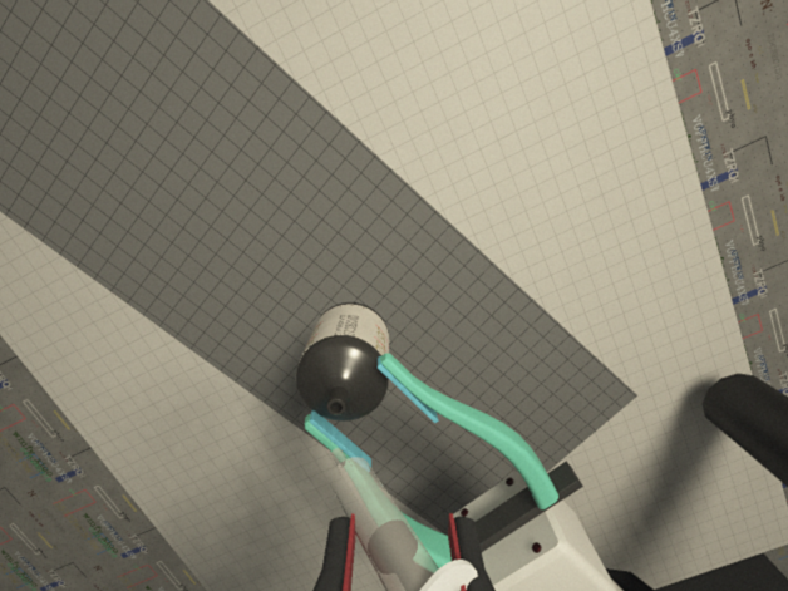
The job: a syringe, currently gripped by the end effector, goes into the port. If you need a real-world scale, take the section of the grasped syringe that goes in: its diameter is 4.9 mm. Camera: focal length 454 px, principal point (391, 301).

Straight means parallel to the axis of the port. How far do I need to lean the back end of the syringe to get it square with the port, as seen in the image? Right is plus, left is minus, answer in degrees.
-27°

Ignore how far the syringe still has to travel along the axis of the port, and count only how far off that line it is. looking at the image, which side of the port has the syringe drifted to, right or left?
right

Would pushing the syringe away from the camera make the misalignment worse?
Yes

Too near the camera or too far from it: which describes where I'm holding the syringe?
Too far from it.
